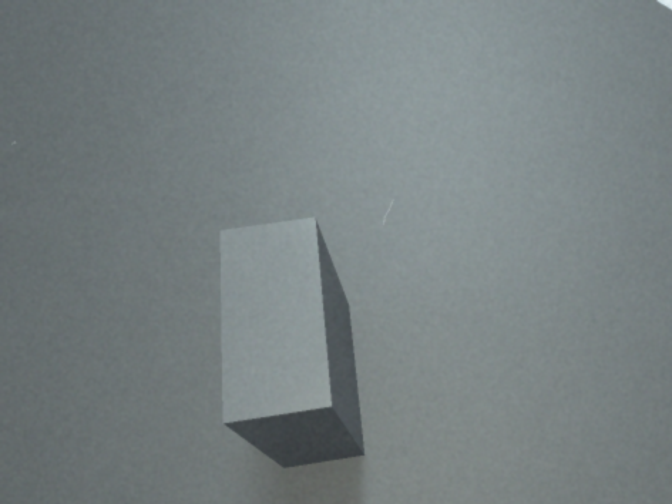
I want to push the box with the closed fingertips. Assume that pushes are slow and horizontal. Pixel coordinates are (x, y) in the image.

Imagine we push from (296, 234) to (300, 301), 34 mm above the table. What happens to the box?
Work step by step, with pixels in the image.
In the image, it goes mostly down.
The center of mass is at (298, 352). Projected to the push's height, it's at (305, 362).
The push's line passes through the center of mass.
Pushing down, through the center of mass, slides it with almost no turn.
Answer: It slides along with almost no turn.
